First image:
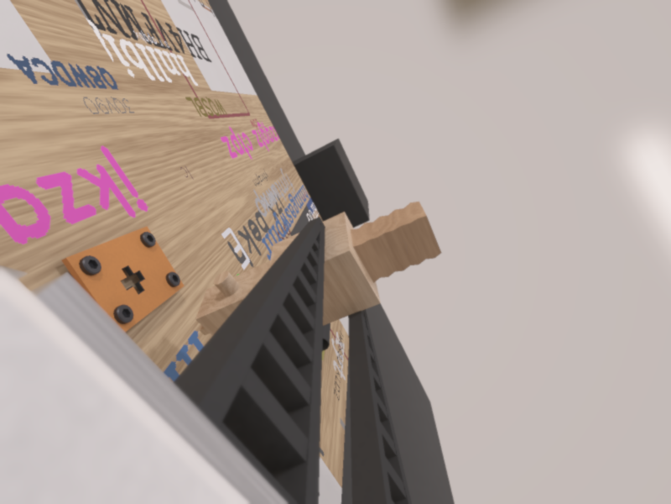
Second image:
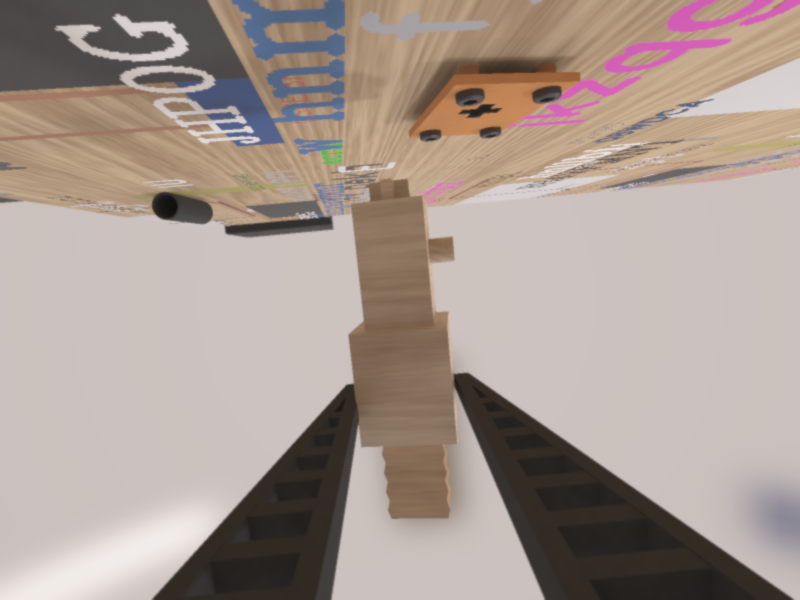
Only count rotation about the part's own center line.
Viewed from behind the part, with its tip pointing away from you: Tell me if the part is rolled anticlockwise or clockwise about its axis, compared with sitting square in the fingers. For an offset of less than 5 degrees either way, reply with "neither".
Anticlockwise
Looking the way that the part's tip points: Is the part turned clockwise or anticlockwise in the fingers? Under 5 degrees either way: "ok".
Anticlockwise
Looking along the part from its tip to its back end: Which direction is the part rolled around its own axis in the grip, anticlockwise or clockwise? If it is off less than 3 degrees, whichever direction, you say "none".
Clockwise
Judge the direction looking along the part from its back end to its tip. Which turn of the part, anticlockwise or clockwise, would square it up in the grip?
Clockwise
